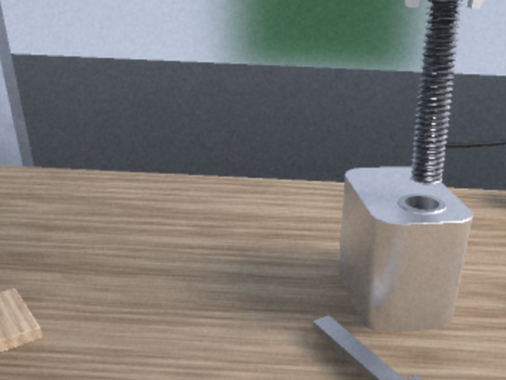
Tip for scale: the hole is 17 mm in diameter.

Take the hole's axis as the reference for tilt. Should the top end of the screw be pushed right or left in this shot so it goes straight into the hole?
Right.

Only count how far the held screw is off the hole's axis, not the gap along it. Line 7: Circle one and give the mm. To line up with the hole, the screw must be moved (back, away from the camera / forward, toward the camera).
Forward, toward the camera, 6 mm

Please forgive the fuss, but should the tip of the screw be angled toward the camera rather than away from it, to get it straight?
No

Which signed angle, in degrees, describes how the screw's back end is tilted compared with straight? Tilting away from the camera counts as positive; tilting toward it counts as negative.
+3°
